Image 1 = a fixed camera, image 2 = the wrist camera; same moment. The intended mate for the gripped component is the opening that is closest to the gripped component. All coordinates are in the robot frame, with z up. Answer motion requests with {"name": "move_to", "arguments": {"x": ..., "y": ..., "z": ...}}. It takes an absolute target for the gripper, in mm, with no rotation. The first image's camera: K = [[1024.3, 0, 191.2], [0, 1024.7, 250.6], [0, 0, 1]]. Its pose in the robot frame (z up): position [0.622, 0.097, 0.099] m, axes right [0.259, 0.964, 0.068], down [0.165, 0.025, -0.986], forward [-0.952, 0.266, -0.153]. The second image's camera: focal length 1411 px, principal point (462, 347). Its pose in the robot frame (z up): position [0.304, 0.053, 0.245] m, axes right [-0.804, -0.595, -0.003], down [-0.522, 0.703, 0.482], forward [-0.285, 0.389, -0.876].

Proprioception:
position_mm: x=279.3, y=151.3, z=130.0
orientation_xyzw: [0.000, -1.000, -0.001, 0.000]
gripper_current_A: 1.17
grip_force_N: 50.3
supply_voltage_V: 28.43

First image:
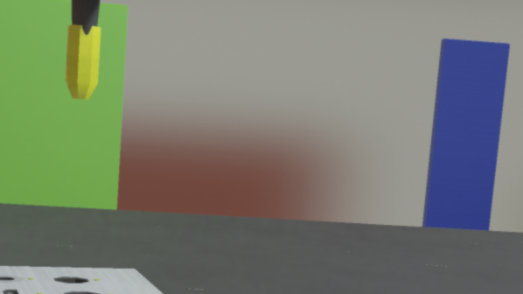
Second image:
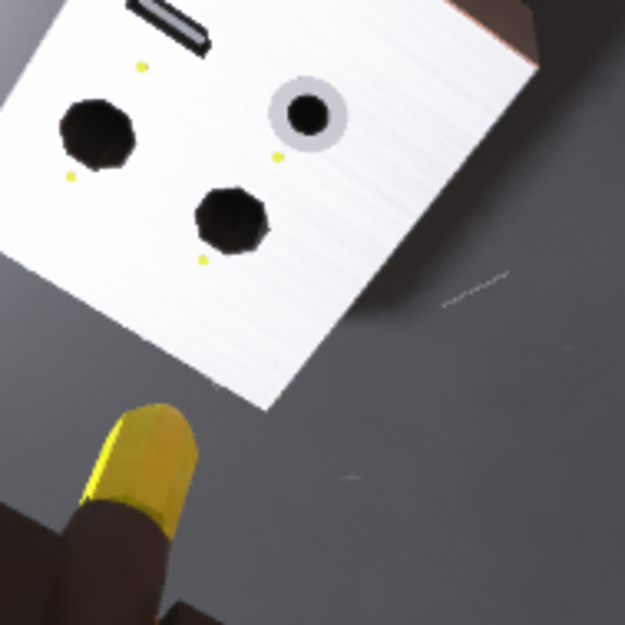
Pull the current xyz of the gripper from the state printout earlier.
x=279.3, y=151.3, z=130.0

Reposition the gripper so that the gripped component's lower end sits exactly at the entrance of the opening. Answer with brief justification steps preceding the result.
Now at x=279.3, y=151.3, z=130.0
Move by x=0.3, y=0.0, z=-61.3
x: 279.3 + 0.3 = 279.6
y: 151.3 + 0.0 = 151.3
z: 130.0 - 61.3 = 68.7
=> {"name": "move_to", "arguments": {"x": 279.6, "y": 151.3, "z": 68.7}}

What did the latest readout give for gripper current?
1.17 A

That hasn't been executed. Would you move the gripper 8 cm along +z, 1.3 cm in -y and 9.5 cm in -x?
{"name": "move_to", "arguments": {"x": 184.3, "y": 138.3, "z": 210.0}}
